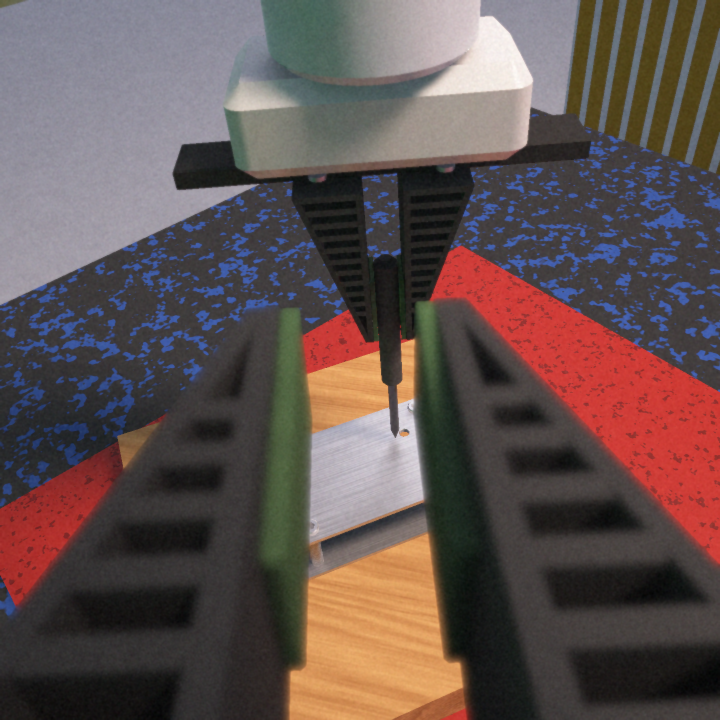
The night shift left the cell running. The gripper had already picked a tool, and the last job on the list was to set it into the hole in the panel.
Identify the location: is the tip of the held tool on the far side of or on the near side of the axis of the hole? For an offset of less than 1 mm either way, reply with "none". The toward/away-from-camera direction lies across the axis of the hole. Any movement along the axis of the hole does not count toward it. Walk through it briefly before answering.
Bottom at (395, 437), hole at (404, 432)
Gap along the axis ≈ 1.0 mm
Pushed straight in, it lands at (395, 439)
Its miss has a component of 5.9 px to the near side
Scale that way ≈ 1.87 px/mm
Offset = 5.9 / 1.87 = 3.2 mm
Final answer: near side
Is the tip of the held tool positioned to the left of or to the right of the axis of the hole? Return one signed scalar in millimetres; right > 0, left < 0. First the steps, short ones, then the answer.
Bottom at (395, 437), hole at (404, 432)
Gap along the axis ≈ 1.0 mm
Pushed straight in, it lands at (395, 439)
Its miss has a component of 9.1 px left
Scale that way ≈ 2.45 px/mm
Offset = 9.1 / 2.45 = 3.7 mm
Final answer: -3.7
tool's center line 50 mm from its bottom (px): (390, 346)
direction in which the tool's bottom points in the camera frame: [0.07, 0.72, 0.69]
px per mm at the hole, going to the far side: 1.9
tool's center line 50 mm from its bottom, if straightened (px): (390, 346)
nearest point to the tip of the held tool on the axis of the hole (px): (404, 431)
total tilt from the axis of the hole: 0 degrees
